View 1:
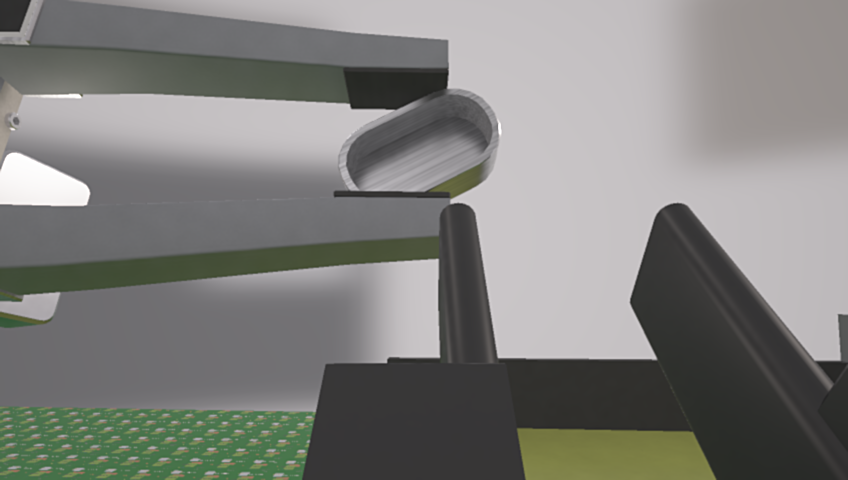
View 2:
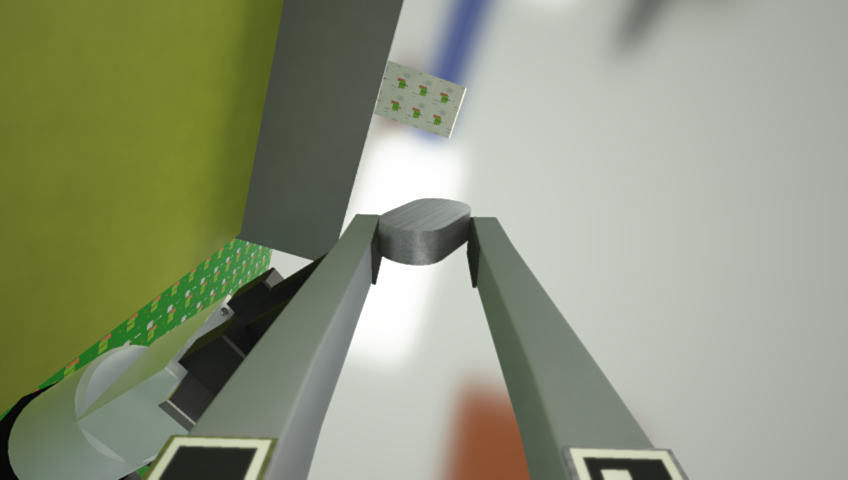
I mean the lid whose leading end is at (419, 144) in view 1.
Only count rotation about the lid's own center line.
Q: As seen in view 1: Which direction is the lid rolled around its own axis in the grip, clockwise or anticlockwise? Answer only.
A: Anticlockwise
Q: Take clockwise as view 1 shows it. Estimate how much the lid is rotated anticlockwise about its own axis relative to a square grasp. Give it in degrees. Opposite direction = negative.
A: 28
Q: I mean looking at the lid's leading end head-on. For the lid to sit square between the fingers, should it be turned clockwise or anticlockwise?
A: Clockwise
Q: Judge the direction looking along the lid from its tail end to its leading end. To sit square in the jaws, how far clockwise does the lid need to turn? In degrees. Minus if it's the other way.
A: -28
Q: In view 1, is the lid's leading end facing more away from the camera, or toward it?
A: Toward
